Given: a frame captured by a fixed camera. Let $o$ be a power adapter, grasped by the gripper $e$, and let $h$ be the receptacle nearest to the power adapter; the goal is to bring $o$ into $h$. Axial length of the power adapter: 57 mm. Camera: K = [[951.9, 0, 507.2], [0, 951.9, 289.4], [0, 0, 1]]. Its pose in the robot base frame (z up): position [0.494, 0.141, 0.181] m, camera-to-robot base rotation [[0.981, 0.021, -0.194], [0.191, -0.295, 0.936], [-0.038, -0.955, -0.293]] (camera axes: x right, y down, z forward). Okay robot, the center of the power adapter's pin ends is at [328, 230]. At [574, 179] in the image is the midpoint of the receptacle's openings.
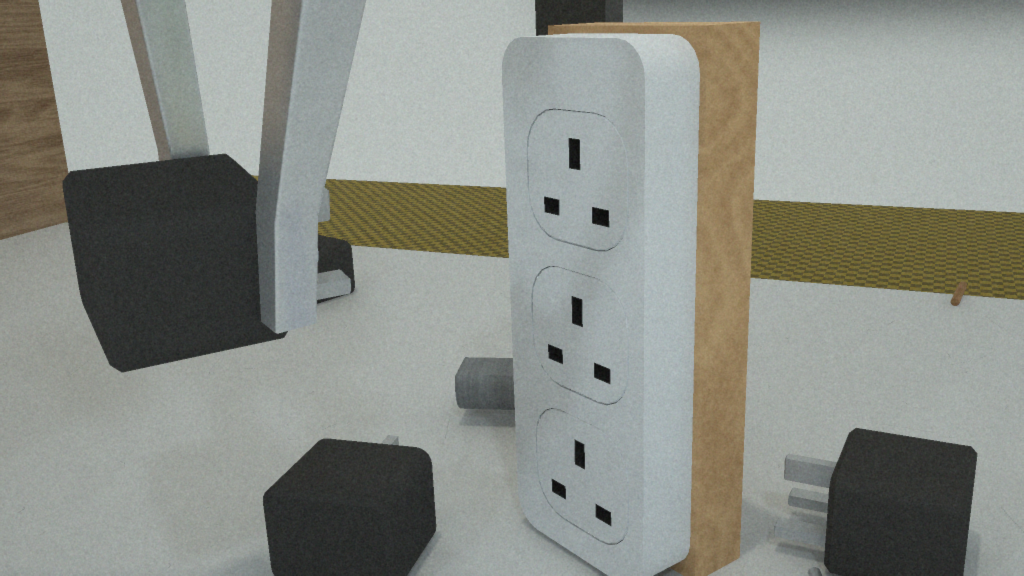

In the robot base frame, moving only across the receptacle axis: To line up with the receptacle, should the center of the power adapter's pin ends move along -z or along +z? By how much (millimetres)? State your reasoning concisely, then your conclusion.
Move toward the bottom of the picture ≈ -1.4 mm, along [0.18, -0.16, -0.97]
Move to the far side ≈ -6.3 mm, along [-0.72, 0.65, -0.24]
z: -1.4 × -0.97 + -6.3 × -0.24 = 2.9 mm
Answer: +z, 2.9 mm

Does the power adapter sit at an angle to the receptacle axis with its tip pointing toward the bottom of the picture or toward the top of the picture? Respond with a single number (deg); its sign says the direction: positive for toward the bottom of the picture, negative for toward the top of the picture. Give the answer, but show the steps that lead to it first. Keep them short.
Tip at [328, 230]
50 mm back along its center line: [120, 264]
If it were straight, that would be at [125, 268]
The difference has a component of 5.3 px toward the top of the picture
At about 4.47 px/mm, that's 5.3 / 4.47 = 1.2 mm
Its rear end leans asin(1.2 / 50) = 1° that way, so its tip points toward the bottom of the picture
Answer: 1

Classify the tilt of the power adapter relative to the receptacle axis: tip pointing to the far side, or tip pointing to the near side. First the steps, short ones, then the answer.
If it were straight, the power adapter would be seen about 65° from end-on
It's seen about 71° from end-on
Its rear end leans 71 - 65 = 6° to the far side, so its tip points to the near side
Answer: near side

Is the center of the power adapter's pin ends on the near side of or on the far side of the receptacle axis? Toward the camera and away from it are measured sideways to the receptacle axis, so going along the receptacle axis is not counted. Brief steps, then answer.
Tip at [328, 230], receptacle at [574, 179]
Gap along the axis ≈ 77.1 mm
Pushed straight in, it lands at [562, 186]
Its miss has a component of 13.5 px to the far side
Scale that way ≈ 2.15 px/mm
Offset = 13.5 / 2.15 = 6.3 mm
Answer: far side

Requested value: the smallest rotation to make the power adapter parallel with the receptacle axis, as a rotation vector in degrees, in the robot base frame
[0, 0, 6]

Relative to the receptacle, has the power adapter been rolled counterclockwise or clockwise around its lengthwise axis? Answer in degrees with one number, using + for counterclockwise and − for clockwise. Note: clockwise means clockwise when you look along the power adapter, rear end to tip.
-8

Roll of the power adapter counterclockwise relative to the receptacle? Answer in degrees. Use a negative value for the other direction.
-8
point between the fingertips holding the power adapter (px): [237, 281]
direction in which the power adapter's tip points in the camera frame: [0.86, -0.18, 0.48]
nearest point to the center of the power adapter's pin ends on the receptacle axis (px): [338, 223]
